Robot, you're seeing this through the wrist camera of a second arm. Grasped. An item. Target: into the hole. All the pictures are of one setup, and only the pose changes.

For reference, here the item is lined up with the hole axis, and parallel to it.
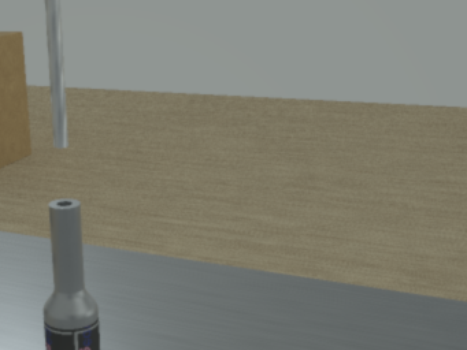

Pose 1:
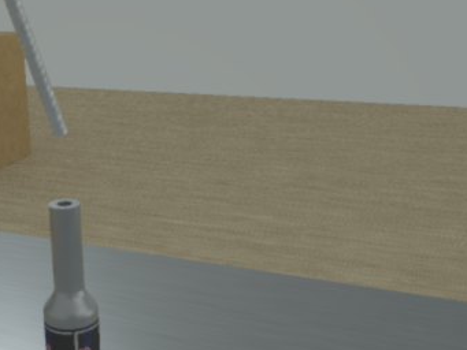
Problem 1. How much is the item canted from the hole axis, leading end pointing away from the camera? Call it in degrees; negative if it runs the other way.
15
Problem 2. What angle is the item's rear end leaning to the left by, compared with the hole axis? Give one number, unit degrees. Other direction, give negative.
15
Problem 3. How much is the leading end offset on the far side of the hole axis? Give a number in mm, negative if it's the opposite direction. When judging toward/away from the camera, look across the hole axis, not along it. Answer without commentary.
1.7
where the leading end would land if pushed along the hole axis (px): [64, 202]
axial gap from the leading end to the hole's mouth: 24.0 mm

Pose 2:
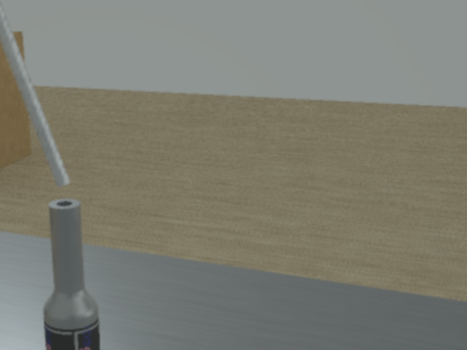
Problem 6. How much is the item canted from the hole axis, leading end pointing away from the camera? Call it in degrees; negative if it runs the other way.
-9
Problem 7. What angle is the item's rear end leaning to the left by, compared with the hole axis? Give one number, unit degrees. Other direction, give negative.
18
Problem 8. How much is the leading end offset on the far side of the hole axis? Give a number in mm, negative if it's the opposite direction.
1.2
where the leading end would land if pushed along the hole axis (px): [65, 202]
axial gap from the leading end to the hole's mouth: 6.4 mm

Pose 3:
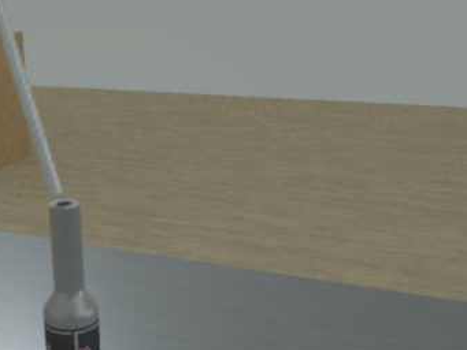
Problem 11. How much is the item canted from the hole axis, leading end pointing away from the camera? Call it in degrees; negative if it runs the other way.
-17
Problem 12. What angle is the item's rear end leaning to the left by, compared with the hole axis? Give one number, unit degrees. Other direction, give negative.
14
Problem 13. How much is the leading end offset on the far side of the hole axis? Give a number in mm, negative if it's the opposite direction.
1.6
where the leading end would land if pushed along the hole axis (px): [56, 202]
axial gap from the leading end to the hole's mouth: 3.2 mm

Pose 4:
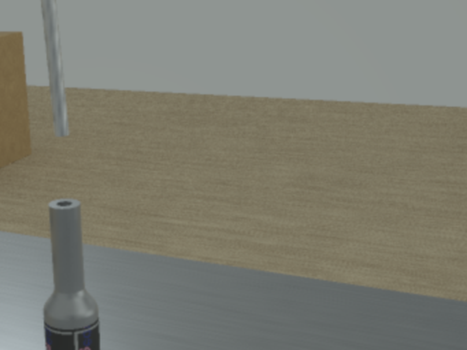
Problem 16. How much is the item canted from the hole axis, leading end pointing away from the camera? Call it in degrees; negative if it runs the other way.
-1
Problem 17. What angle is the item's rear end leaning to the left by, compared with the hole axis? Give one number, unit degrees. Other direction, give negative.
2
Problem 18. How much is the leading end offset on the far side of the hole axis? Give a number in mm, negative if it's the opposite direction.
0.9
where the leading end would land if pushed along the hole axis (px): [66, 202]
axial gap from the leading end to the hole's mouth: 23.4 mm

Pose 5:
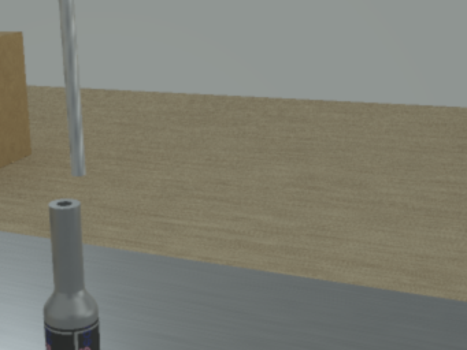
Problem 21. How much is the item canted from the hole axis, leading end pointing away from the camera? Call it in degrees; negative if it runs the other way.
-1
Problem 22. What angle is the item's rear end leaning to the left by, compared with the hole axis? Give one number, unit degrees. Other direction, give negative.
1
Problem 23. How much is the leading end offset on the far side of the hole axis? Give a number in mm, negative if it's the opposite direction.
-1.3
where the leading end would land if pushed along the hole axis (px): [80, 204]
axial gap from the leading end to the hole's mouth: 10.3 mm

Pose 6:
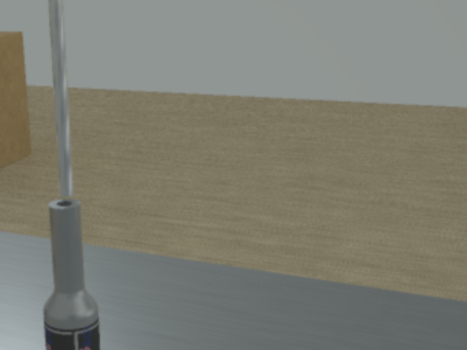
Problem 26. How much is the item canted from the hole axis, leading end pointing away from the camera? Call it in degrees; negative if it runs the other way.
0
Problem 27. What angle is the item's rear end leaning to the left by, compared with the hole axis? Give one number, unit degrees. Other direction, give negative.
0
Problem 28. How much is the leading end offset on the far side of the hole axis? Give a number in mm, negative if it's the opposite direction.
8.6
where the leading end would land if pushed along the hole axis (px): [66, 195]
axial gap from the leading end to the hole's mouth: 0.4 mm
